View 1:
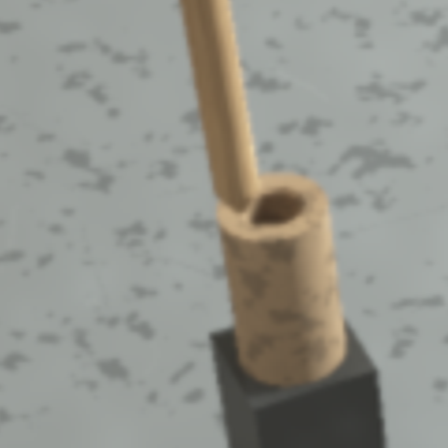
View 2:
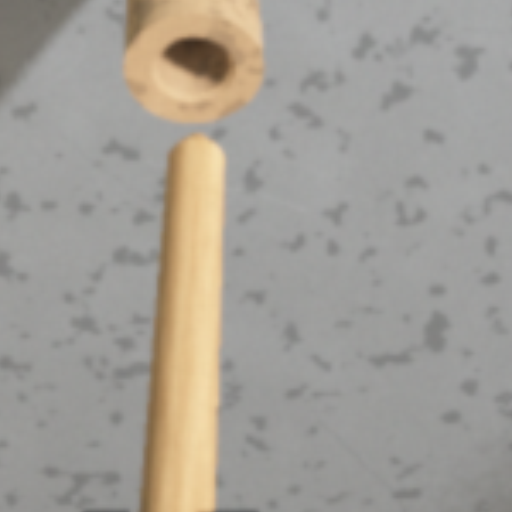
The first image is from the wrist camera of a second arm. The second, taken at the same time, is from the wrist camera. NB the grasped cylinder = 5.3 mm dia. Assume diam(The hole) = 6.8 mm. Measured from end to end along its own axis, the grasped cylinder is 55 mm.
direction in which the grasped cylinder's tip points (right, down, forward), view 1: [0.05, 0.77, 0.64]
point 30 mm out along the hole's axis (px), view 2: (199, 320)
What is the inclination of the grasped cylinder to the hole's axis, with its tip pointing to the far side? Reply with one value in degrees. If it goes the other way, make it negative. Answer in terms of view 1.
-3
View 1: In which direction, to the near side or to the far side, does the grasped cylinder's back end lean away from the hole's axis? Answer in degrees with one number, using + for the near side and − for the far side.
-3
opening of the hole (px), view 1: (272, 206)
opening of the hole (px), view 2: (193, 69)
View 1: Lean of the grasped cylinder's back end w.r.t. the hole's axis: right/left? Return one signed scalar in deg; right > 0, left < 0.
-1
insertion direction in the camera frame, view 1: [0.02, 0.73, 0.68]
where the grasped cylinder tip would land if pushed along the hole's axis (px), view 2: (196, 115)
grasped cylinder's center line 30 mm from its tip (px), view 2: (183, 394)
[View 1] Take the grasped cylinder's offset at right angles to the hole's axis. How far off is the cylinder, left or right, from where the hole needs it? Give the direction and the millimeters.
4 mm left
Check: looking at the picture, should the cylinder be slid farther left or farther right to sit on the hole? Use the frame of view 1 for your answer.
Farther right
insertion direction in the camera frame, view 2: [0.00, -0.53, 0.85]
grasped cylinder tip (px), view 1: (240, 211)
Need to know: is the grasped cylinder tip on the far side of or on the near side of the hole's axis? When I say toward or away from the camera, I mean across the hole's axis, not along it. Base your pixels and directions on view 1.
near side
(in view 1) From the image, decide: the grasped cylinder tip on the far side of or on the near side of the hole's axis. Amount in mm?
near side, 4 mm
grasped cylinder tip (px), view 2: (197, 137)
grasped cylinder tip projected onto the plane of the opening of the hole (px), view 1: (243, 232)
